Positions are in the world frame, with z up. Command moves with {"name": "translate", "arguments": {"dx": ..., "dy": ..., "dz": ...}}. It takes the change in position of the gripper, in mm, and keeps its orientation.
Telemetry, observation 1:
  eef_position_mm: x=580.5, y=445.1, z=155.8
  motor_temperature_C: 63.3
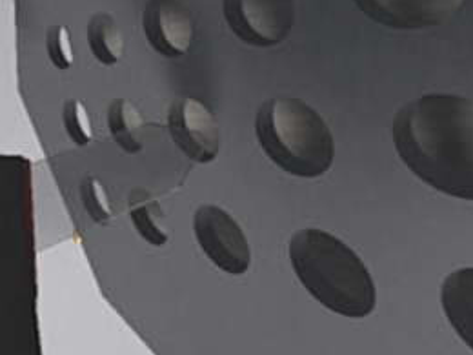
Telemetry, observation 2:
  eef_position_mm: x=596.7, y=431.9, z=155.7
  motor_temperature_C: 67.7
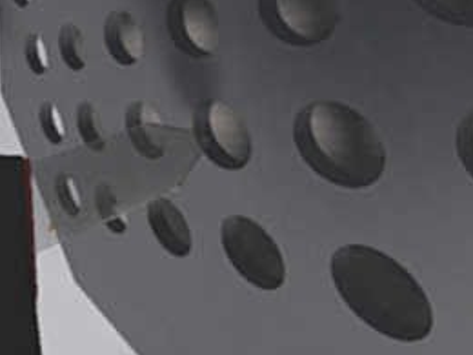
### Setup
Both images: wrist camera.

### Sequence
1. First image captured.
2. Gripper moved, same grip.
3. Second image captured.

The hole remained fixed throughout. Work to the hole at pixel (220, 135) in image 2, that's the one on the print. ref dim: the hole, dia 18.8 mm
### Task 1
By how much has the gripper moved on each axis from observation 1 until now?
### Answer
x=16.2, y=-13.2, z=-0.1
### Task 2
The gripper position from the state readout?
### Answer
x=596.7, y=431.9, z=155.7
